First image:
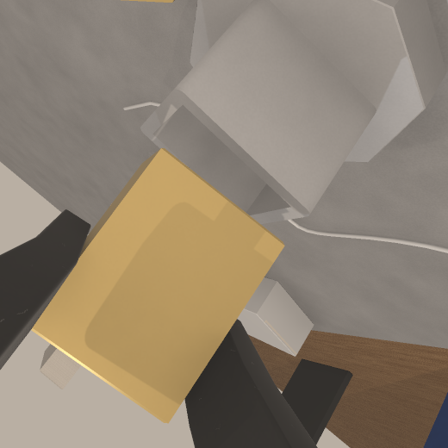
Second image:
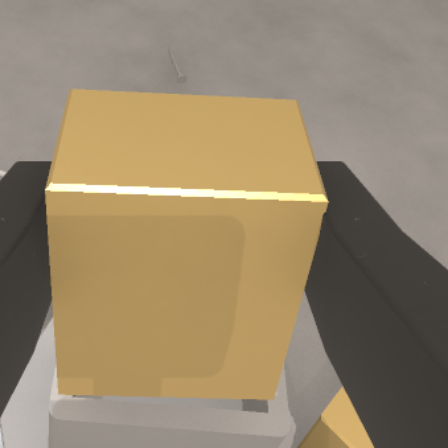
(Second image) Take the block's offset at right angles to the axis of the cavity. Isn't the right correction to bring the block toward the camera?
No
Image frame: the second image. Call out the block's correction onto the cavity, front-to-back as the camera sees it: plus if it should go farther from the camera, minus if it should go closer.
+5.9 mm
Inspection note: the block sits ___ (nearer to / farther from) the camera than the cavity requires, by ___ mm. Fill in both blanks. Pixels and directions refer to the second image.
Nearer to, 5.9 mm
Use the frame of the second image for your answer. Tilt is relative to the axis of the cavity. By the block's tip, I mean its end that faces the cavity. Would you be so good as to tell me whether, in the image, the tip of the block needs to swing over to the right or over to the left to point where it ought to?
It needs to swing 6° over to the left.
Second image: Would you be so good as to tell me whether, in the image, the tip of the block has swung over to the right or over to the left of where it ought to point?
It has swung 6° over to the right.
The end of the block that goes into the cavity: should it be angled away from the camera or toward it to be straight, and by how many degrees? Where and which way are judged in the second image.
Away from the camera, 7°
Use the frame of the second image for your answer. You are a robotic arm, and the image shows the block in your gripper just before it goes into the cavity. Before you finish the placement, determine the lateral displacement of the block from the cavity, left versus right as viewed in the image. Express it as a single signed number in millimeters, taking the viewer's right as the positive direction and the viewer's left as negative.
-1.9 mm
